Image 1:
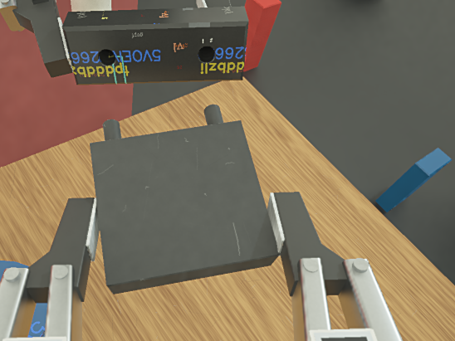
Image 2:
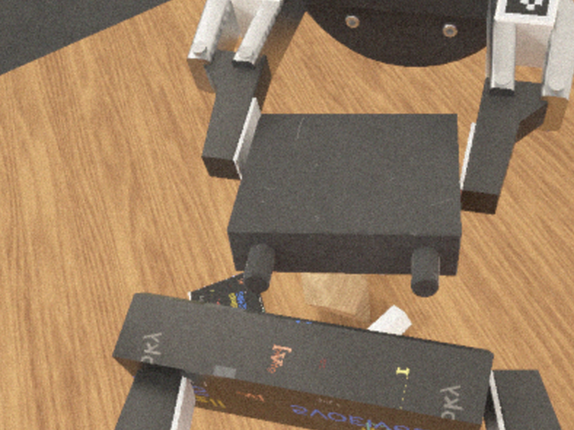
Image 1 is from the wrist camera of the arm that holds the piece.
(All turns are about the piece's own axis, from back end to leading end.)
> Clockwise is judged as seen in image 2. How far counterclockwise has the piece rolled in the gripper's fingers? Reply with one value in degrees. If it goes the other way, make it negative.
2

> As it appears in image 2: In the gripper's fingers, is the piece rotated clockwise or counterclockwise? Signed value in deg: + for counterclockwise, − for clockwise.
2

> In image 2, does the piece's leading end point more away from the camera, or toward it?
Toward
